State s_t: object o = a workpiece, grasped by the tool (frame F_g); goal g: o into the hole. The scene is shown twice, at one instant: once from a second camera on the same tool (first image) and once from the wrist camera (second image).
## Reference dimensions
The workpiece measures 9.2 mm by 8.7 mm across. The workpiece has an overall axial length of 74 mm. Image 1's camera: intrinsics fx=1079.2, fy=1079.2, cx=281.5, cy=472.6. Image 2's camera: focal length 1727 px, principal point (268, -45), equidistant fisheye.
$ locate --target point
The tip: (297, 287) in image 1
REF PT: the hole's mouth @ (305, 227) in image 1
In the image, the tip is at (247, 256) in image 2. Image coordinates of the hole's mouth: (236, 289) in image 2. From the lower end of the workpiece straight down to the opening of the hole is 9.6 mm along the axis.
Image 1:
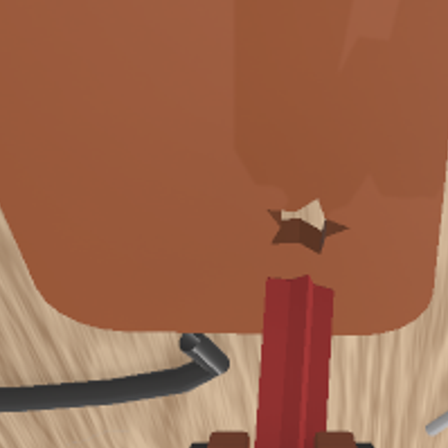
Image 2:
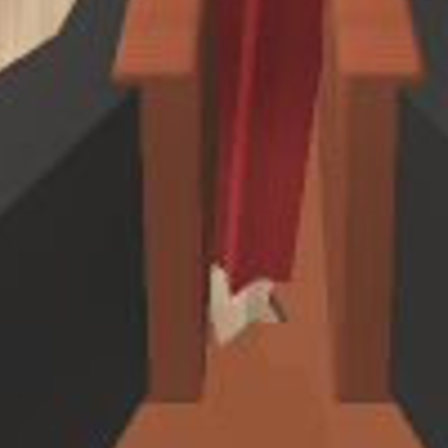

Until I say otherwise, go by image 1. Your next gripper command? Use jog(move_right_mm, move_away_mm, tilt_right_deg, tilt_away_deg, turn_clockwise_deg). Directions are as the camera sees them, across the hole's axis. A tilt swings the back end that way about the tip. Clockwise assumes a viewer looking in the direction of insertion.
jog(0.5, -0.3, 0, -13, -4)

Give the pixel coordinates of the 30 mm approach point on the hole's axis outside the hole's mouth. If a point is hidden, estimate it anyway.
(291, 423)

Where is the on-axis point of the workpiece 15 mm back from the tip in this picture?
(290, 397)

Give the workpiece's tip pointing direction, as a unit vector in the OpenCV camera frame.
[0.06, -0.97, 0.23]

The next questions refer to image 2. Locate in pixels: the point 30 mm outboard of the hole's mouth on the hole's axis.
(254, 179)

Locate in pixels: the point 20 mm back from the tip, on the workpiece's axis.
(260, 130)

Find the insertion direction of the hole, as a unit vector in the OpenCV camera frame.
[-0.06, 0.47, 0.88]

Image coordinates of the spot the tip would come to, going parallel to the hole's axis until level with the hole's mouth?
(242, 287)

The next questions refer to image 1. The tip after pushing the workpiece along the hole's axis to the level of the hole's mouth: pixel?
(301, 228)
